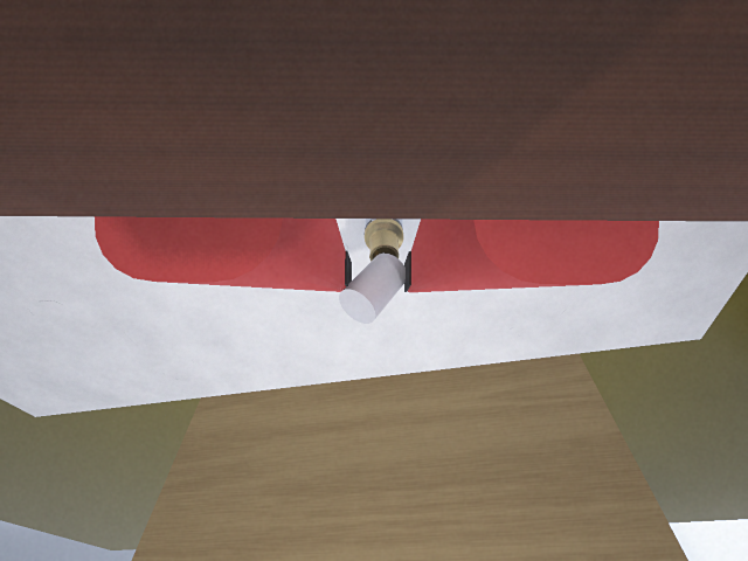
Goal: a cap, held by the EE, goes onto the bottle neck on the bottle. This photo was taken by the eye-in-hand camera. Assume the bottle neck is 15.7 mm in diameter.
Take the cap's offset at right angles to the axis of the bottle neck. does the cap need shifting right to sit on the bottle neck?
no
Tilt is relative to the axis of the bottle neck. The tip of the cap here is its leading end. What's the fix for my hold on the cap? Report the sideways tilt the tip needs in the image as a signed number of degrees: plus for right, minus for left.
-31°
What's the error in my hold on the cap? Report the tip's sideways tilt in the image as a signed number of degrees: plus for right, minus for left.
31°
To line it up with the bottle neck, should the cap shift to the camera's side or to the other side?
the camera's side
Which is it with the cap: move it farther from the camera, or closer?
Move it closer to the camera, 2.8 mm.
